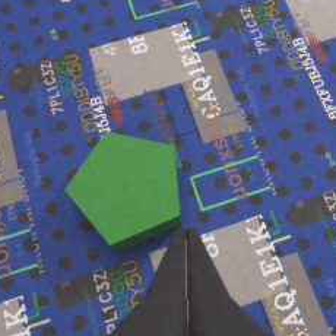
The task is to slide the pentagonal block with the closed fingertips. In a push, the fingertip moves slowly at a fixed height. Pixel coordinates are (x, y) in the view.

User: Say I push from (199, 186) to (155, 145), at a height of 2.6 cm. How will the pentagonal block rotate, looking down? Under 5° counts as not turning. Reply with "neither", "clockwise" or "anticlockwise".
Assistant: anticlockwise
